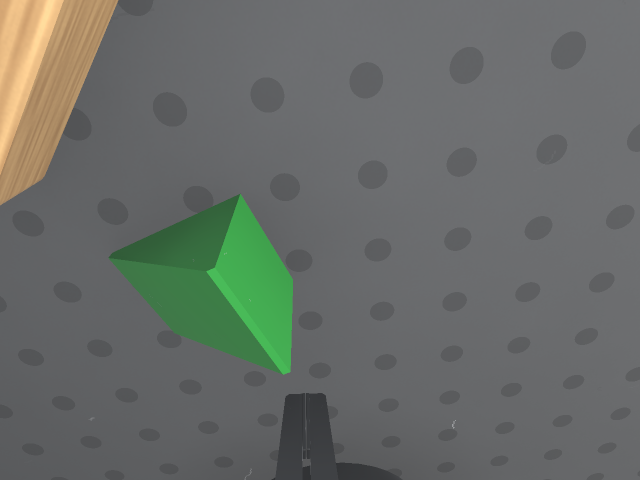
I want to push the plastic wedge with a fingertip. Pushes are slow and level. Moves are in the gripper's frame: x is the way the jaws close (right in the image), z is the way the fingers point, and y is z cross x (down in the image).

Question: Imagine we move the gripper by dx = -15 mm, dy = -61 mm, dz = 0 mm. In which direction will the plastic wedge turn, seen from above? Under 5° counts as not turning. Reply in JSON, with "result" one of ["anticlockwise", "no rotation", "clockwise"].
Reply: {"result": "anticlockwise"}

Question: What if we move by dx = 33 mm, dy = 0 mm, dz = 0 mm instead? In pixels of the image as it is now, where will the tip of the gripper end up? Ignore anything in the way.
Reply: (395, 394)
